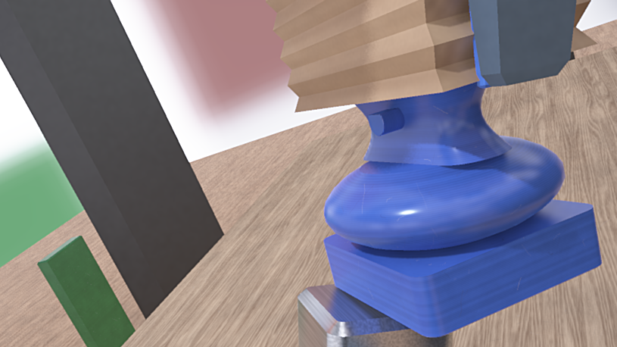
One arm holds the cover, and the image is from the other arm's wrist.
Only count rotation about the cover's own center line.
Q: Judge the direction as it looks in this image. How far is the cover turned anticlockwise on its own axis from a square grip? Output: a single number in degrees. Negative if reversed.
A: 7
